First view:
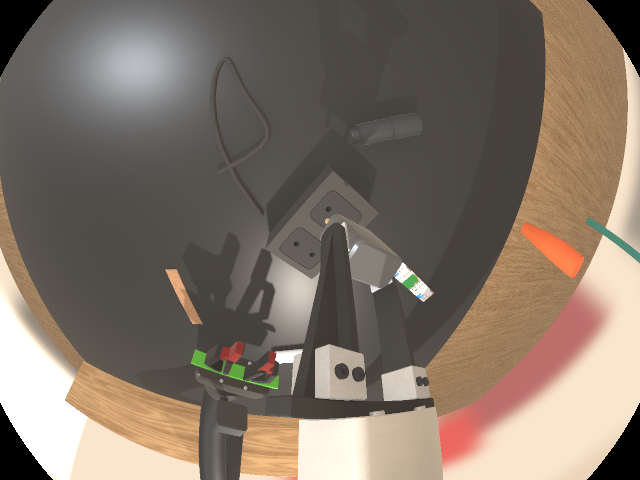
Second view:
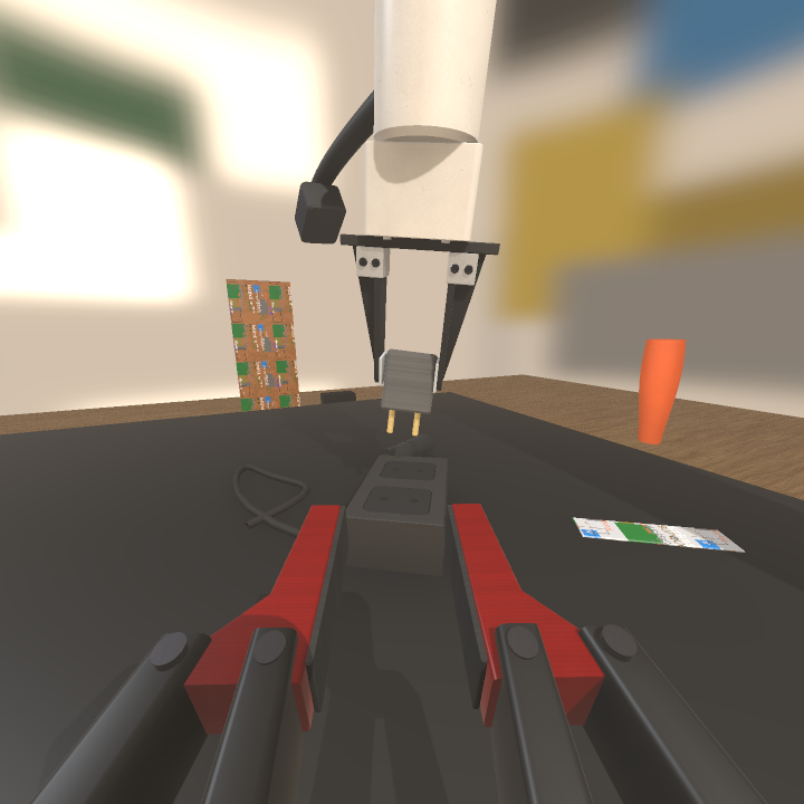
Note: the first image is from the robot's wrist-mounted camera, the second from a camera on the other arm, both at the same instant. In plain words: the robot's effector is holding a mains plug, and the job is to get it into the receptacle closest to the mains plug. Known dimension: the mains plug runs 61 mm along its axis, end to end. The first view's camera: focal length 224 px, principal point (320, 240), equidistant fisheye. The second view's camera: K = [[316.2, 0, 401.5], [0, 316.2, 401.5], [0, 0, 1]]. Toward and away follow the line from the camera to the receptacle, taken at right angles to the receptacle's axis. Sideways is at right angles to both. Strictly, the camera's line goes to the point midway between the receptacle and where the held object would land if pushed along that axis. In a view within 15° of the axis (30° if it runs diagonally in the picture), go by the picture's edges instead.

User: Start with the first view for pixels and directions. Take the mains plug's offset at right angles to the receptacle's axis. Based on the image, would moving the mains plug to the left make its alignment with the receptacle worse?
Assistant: Yes
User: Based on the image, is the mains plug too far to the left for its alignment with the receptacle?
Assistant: Yes
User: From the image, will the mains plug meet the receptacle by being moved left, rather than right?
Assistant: No
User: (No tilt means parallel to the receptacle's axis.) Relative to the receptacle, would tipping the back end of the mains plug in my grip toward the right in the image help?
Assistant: No
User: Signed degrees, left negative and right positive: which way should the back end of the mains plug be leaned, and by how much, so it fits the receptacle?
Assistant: -10°
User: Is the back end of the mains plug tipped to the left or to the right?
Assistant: right
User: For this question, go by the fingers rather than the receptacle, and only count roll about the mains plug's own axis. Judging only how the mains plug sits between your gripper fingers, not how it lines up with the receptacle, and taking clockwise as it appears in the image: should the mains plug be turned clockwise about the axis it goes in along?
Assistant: Yes
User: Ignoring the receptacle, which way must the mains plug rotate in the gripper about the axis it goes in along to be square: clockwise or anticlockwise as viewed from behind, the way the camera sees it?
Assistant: clockwise
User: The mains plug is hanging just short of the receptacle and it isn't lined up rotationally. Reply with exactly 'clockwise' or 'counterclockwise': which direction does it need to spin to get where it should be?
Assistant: clockwise
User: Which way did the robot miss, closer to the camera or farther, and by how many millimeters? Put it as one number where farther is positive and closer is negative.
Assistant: -4.3 mm
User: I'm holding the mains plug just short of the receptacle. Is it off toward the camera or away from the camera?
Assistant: It's off toward the camera.
